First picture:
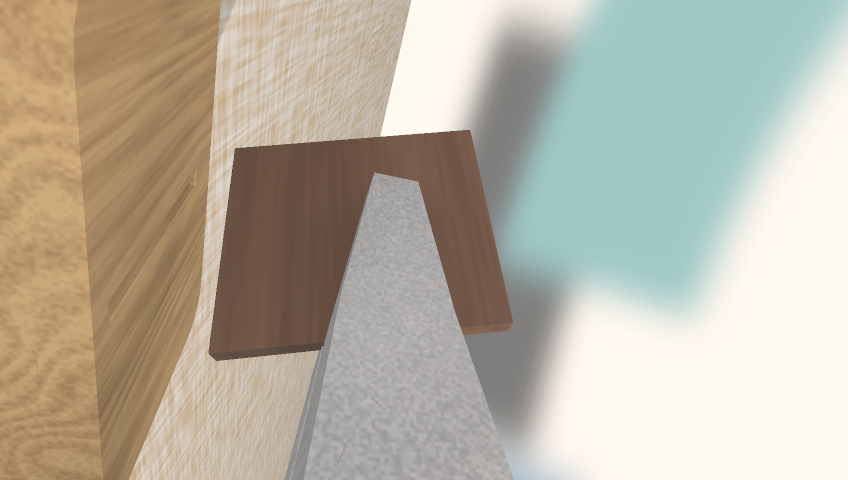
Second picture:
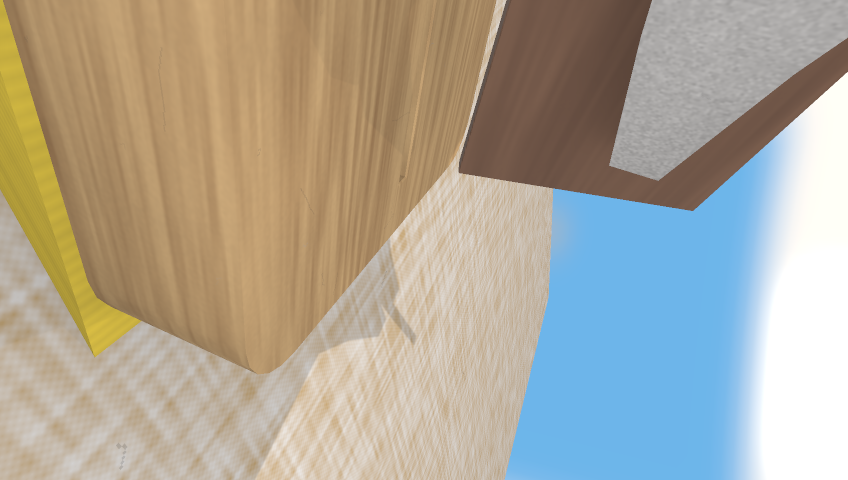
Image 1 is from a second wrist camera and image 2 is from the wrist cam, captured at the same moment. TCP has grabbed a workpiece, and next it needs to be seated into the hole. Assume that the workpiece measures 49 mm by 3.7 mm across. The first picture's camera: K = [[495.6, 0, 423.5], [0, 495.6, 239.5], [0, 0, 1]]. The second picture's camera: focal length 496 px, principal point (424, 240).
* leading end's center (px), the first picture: (225, 242)
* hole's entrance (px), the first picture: (161, 231)
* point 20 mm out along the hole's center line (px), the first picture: (265, 248)
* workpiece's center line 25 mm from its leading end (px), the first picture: (348, 231)
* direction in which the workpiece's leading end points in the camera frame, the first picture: [-0.99, 0.09, -0.06]
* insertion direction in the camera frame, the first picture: [-0.96, -0.17, -0.24]
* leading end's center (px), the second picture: (483, 83)
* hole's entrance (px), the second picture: (421, 65)
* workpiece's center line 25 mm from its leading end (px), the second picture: (617, 106)
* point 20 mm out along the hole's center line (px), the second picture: (525, 95)
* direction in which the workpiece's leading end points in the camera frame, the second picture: [-0.99, -0.15, -0.05]
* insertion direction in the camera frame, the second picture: [-0.92, -0.34, 0.20]
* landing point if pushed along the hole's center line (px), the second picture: (421, 65)
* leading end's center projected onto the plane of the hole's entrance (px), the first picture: (161, 231)
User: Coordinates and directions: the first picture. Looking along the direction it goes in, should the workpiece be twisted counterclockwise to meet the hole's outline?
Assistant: No.
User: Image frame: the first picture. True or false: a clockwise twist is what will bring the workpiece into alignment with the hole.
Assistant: True
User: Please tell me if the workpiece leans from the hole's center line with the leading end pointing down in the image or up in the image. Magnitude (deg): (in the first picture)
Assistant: 15° down
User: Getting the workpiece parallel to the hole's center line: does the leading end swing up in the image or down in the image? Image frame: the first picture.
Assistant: up
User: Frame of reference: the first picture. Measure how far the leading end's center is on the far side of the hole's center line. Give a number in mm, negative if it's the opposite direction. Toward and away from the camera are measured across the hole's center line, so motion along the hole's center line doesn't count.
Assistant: 0.0
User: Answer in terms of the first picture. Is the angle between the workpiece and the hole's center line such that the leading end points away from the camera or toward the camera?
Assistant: away
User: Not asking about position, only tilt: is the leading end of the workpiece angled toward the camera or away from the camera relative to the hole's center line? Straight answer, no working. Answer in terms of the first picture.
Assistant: away
